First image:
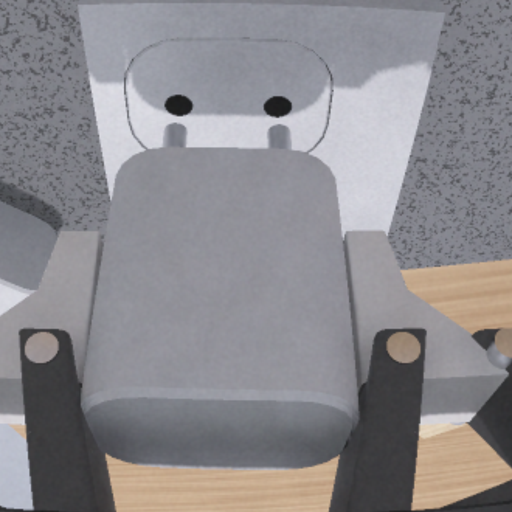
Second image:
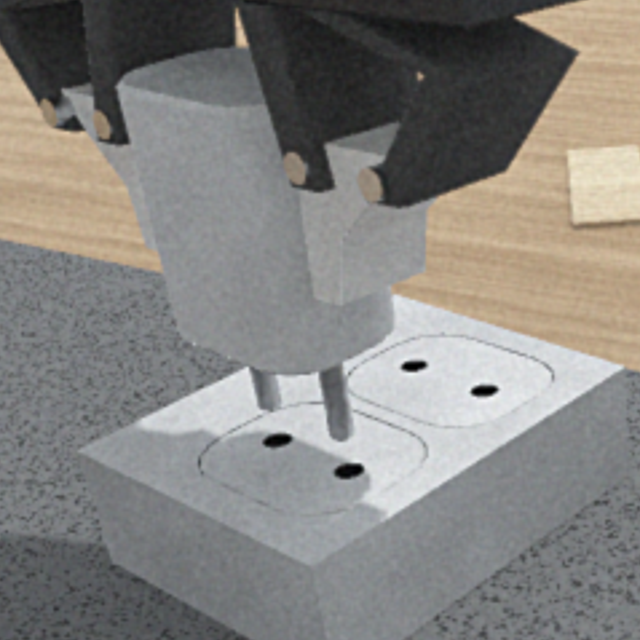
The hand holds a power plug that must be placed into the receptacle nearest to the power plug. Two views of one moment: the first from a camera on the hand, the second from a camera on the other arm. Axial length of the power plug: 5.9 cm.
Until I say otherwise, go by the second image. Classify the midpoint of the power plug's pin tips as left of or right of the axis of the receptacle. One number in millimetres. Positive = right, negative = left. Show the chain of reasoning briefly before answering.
Tip at (305, 421), receptacle at (312, 455)
Gap along the axis ≈ 7.0 mm
Pushed straight in, it lands at (312, 455)
Its miss has a component of 0.1 px right
Scale that way ≈ 5.75 px/mm
Offset = 0.1 / 5.75 = 0.0 mm
Final answer: 0.0
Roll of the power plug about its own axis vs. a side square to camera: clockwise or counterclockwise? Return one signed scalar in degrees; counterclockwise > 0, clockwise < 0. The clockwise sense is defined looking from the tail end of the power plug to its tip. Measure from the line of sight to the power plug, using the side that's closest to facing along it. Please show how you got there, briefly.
Across its tip, its midline runs from (296, 426) to (315, 416)
Square to the camera, that would run from (293, 423) to (317, 419)
So it's rolled about 36° counterclockwise
Final answer: 36
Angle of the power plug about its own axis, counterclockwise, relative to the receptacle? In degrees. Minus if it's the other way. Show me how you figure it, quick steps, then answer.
Across its tip, its midline runs from (296, 426) to (315, 416)
Matched to the receptacle, that would run from (296, 426) to (315, 416)
So it's rolled about 0°
Final answer: 0
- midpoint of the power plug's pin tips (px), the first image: (227, 130)
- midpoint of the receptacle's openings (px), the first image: (228, 106)
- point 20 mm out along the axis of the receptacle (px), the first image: (226, 181)
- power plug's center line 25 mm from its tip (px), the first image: (224, 235)
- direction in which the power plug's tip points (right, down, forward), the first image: [0.03, -0.76, 0.64]
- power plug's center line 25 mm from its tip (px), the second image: (279, 288)
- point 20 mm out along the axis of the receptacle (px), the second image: (292, 353)
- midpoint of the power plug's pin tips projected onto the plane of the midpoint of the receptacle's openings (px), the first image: (227, 105)
